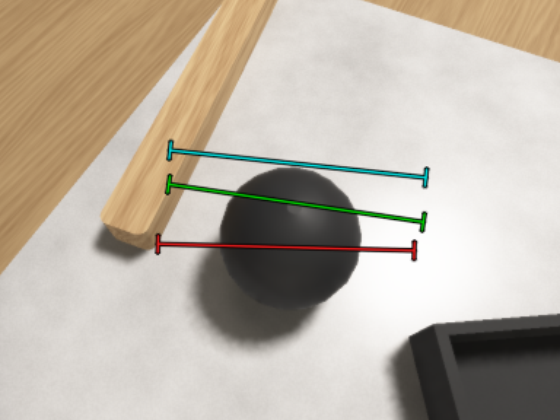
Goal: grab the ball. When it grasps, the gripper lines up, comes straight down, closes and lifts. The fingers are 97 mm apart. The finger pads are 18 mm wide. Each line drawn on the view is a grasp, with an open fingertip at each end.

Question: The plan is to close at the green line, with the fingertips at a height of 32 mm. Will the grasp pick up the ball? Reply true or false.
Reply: true
